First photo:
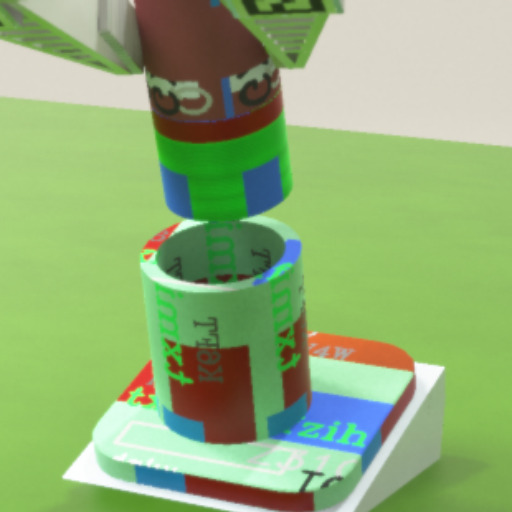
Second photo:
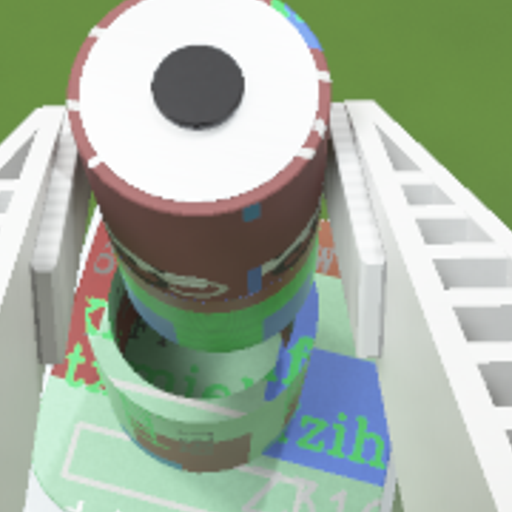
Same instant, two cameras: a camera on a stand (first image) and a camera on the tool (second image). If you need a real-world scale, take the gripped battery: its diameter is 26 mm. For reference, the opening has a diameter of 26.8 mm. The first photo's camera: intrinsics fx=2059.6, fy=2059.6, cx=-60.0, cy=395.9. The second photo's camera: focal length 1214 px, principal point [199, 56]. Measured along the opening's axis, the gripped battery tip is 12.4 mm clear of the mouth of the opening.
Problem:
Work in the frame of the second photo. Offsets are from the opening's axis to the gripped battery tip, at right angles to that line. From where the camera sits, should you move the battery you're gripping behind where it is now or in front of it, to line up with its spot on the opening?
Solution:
In front
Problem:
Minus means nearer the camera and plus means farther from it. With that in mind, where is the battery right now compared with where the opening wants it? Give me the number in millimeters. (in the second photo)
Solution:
+3 mm
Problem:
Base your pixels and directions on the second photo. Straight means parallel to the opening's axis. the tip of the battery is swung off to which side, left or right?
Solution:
right
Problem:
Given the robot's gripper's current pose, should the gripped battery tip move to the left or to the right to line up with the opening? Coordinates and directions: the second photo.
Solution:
Left
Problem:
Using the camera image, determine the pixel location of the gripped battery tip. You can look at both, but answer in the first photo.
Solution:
[228, 192]
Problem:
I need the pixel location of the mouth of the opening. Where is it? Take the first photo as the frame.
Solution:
[220, 251]
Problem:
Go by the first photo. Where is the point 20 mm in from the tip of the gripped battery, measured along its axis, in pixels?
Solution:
[216, 103]
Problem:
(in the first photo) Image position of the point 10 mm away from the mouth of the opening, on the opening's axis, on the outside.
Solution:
[216, 208]
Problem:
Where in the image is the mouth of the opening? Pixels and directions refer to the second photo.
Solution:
[201, 304]
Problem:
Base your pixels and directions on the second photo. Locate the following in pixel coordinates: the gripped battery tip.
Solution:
[218, 257]
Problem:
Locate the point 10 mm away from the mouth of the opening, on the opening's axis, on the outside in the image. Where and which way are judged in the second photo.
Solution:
[200, 281]
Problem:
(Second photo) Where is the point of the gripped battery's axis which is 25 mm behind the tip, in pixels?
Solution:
[210, 186]
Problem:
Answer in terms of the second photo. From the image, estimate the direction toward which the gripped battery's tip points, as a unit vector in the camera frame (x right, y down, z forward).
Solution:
[0.05, 0.47, 0.88]
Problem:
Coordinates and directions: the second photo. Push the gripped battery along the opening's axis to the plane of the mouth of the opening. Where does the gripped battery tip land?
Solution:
[218, 286]
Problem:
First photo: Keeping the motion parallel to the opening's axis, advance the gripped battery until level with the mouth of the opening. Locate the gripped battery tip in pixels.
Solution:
[233, 245]
